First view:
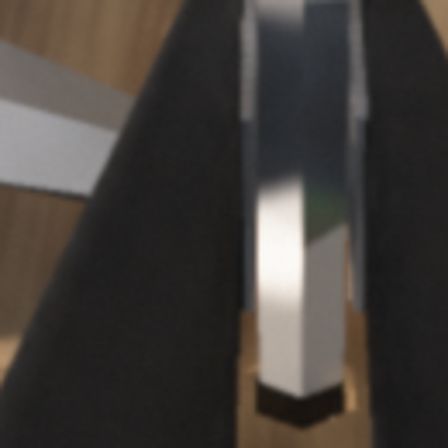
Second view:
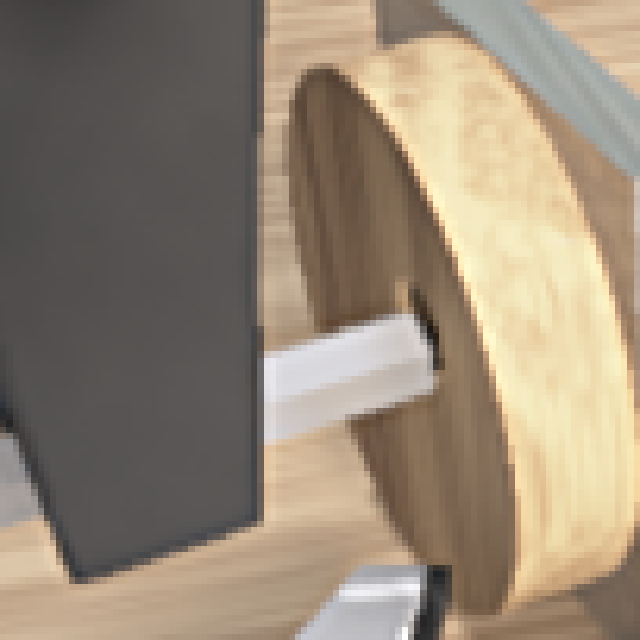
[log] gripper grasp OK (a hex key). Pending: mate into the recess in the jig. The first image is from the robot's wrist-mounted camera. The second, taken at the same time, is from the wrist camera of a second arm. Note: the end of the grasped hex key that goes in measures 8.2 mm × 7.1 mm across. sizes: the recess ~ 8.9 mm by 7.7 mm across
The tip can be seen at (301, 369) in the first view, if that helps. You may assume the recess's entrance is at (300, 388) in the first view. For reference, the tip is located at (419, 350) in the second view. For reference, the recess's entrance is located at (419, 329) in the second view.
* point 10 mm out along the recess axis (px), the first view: (300, 293)
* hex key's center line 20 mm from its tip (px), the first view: (301, 175)
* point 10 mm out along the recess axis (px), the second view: (314, 362)
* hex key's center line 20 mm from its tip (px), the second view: (207, 416)
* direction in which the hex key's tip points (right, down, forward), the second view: [0.88, -0.32, 0.34]
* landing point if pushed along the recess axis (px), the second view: (421, 349)
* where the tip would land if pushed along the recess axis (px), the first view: (301, 371)

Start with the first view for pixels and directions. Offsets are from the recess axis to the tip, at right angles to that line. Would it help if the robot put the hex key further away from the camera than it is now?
No

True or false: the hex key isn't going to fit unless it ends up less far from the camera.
True

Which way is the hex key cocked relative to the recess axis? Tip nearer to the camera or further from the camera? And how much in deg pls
0°

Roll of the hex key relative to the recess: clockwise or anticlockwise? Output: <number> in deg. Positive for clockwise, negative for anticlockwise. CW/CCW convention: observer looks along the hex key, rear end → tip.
2
